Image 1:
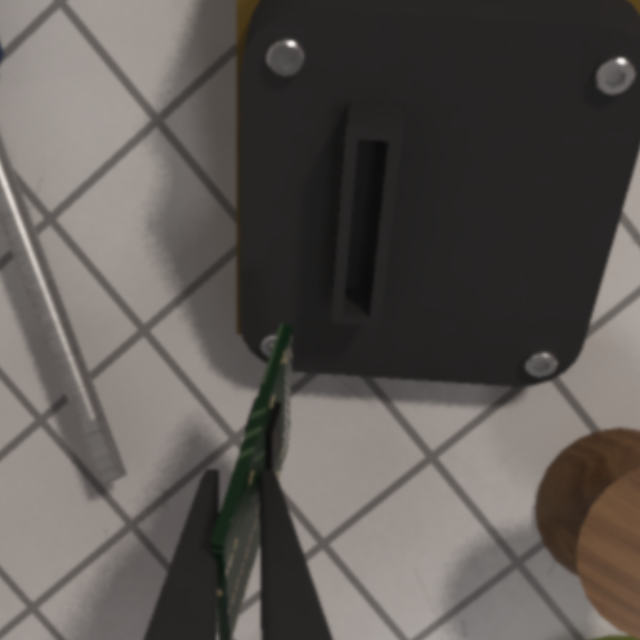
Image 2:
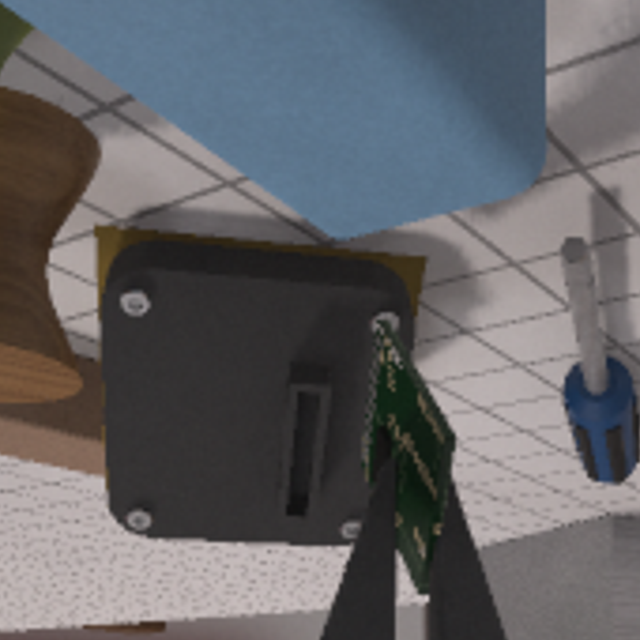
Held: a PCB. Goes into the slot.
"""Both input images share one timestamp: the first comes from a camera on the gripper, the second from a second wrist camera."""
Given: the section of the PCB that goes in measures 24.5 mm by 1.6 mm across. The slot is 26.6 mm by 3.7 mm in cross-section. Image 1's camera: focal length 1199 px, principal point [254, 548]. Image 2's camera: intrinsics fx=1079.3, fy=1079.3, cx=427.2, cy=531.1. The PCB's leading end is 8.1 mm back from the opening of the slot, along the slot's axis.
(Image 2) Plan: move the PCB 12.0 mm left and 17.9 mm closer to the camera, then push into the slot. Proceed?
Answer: Not yet. That move goes the wrong way. Swing the PCB's rear end 10° left and 6° farther from the camera, pivoting on its leading end. Shift the PCB 12.0 mm left and 17.9 mm farther from the camera. Then guide it straight in.

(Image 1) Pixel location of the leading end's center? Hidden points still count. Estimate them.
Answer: [285, 386]

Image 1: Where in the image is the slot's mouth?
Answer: [364, 234]

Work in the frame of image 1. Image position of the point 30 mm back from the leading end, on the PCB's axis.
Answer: [230, 567]

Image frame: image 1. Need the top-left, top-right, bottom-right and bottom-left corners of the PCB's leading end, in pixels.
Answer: [280, 322], [292, 324], [290, 442], [279, 440]

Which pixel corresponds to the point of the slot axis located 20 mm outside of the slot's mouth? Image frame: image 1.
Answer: [359, 335]

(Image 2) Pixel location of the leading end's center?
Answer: [373, 393]

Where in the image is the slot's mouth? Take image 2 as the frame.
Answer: [302, 457]

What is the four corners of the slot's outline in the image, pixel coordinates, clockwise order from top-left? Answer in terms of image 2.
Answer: [298, 391], [321, 393], [306, 517], [285, 516]

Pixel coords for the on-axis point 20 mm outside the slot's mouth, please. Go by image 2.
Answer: [305, 537]

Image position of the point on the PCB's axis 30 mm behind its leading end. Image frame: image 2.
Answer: [427, 501]

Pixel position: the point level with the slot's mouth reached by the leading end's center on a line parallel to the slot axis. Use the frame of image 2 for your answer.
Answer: [369, 363]

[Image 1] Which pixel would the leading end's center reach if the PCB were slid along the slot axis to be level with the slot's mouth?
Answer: [289, 347]

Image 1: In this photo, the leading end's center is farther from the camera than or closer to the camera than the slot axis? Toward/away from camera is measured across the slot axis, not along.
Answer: Farther
